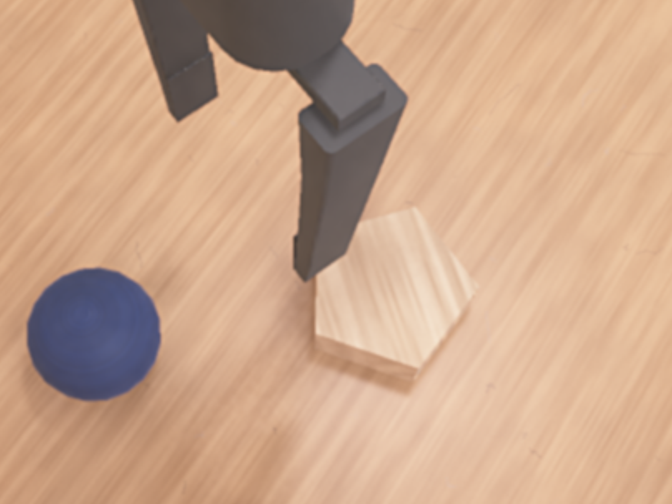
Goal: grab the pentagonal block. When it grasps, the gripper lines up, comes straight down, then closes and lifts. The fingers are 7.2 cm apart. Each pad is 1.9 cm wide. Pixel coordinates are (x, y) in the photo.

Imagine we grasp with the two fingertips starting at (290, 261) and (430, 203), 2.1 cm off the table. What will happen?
It's held firmly, and lifts cleanly.
